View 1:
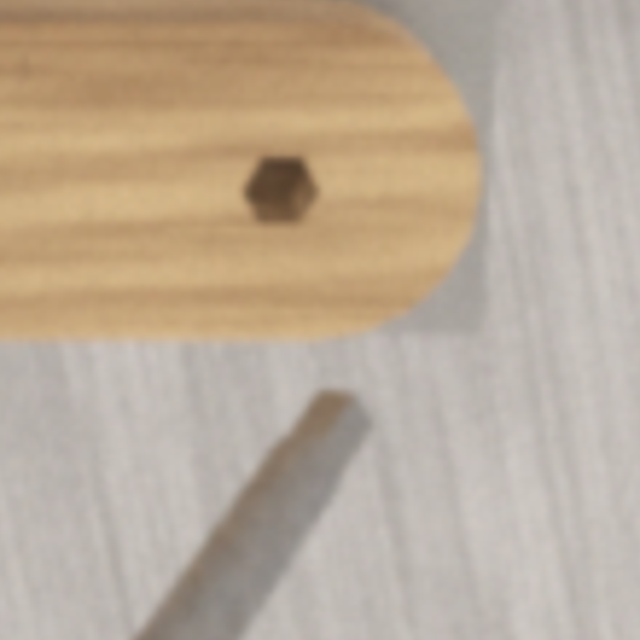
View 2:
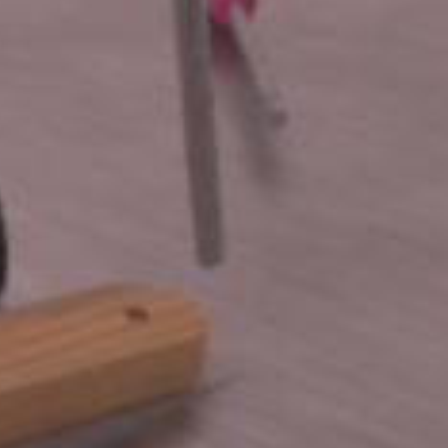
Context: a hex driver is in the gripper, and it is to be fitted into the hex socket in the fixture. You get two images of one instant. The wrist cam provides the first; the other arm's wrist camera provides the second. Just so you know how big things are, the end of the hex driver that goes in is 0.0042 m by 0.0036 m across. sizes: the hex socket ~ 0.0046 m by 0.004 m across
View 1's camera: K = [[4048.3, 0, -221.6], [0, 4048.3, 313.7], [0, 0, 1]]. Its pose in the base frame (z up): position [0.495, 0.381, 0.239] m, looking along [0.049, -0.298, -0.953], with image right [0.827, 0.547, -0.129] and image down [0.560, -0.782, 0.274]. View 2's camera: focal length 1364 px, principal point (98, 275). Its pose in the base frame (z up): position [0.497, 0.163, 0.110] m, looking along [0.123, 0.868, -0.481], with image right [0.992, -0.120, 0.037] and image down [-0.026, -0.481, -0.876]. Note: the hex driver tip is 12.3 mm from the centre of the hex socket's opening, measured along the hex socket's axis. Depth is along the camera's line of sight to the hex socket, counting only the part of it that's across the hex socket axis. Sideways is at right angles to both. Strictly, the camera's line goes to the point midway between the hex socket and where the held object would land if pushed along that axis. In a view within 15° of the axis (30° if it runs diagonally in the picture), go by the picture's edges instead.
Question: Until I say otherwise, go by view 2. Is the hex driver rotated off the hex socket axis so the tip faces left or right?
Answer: Right
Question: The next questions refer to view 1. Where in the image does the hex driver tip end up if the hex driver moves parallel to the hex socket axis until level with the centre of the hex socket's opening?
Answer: (309, 357)
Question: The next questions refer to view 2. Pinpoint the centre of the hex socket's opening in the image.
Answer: (138, 314)
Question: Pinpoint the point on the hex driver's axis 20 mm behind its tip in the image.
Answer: (200, 134)
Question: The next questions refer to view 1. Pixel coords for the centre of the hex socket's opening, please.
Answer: (280, 191)
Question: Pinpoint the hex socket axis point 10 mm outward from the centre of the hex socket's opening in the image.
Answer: (302, 235)
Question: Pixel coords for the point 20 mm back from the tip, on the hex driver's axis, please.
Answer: (266, 525)
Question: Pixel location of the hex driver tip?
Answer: (337, 420)
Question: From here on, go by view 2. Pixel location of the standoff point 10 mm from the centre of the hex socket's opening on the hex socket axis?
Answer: (148, 251)
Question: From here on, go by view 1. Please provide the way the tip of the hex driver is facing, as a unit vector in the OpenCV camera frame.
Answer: [0.31, -0.24, 0.92]
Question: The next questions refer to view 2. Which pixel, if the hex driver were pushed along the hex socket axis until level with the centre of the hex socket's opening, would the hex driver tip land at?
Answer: (196, 340)
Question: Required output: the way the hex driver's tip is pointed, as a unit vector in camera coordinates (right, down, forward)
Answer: [0.12, 0.82, 0.57]
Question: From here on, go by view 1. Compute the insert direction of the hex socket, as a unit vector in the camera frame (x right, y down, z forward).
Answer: [0.00, -0.28, 0.96]
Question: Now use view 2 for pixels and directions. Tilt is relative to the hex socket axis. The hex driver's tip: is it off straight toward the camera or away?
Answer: Away, by 13°.
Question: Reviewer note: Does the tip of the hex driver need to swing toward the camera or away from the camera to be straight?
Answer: The tip needs to swing 13° toward the camera.
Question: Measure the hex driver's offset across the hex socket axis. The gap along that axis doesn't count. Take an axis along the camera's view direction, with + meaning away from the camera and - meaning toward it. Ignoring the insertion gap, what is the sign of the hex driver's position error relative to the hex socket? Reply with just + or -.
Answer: -
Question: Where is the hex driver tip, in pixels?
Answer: (210, 261)
